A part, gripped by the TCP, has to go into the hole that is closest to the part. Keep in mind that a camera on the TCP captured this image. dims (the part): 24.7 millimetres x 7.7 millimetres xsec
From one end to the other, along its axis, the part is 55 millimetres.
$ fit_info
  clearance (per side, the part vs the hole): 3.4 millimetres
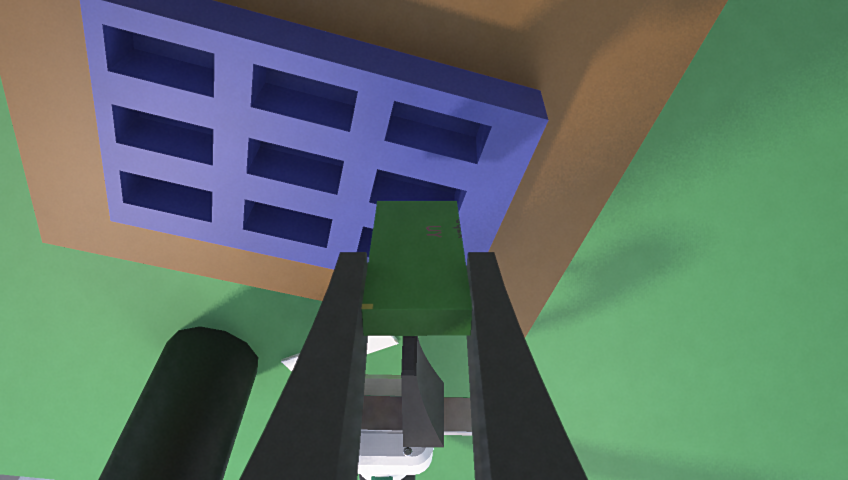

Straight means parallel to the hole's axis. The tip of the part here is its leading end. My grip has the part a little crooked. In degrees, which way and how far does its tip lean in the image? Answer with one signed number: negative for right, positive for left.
2°
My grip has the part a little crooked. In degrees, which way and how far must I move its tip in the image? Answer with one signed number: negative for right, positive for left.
-2°
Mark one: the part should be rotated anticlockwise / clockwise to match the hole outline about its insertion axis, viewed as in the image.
clockwise
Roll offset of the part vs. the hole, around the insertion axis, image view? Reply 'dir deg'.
ccw 15
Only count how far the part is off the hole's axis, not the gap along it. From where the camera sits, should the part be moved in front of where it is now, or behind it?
behind
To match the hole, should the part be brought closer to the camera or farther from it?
Farther
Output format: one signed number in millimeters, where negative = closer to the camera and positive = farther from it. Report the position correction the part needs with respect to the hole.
7.2
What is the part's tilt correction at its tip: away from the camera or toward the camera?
The tip needs 11° toward the camera.
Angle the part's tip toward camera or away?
toward
